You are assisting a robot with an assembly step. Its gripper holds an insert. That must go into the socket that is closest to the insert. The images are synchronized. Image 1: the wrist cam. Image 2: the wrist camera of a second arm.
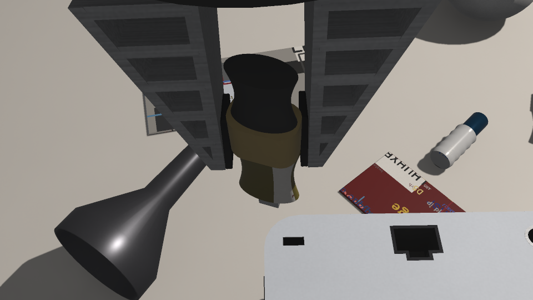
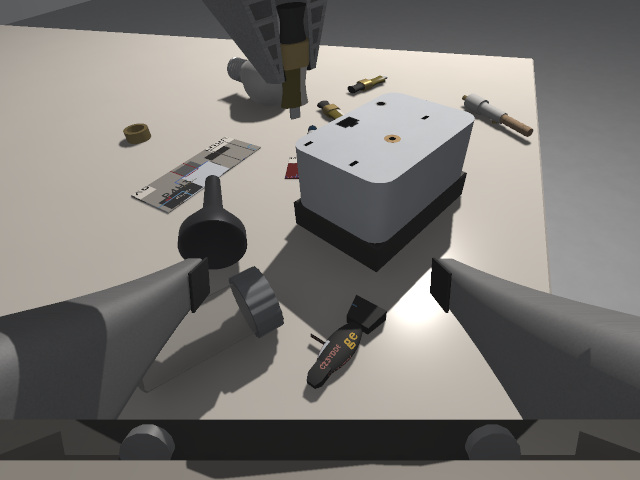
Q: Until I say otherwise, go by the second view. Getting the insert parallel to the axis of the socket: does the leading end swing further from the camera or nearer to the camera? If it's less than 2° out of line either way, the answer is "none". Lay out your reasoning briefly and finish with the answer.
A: If it were straight, the insert would be seen about 65° from end-on
It's seen about 59° from end-on
Its top leans 65 - 59 = 6° nearer to the camera, so its leading end points further from the camera
Final answer: nearer

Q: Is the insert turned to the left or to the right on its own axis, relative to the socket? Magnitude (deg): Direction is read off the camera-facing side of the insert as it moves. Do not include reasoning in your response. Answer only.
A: 19° left

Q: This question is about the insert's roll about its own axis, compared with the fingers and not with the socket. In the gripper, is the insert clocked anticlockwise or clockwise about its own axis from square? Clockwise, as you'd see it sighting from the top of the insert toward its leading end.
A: clockwise

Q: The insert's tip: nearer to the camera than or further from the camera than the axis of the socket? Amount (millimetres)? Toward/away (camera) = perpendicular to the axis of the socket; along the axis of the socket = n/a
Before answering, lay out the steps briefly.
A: The second view: leading end at (295, 117), socket at (308, 143)
The first view: leading end at (269, 202), socket at (293, 241)
Let g be the gap along the axis, d the offset away from the second view's camera, and s the offset to the right in the second view
s ≈ -6.4 mm
In the second view it looks 14.6 mm out along the axis: 0.88 g + 0.48 d + 0.01 s = 14.6
In the first view it looks -7.1 mm across the axis (right is positive): 0.59 d + 0.81 s = -7.1
Solving: g = 18.4 mm, d = -3.2 mm
Final answer: 3.2 mm nearer

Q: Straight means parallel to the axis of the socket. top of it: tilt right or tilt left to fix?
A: left

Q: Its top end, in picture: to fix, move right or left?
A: left
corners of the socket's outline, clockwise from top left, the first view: (283, 237), (303, 237), (303, 244), (283, 245)
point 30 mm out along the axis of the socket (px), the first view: (297, 183)
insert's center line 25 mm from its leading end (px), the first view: (266, 156)
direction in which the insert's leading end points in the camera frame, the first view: [0.04, 0.51, 0.86]
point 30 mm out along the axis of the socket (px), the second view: (304, 94)
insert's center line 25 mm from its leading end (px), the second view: (293, 74)
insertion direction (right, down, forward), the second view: [0.05, 0.73, 0.68]
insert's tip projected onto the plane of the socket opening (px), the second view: (298, 147)
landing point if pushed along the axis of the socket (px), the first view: (270, 235)
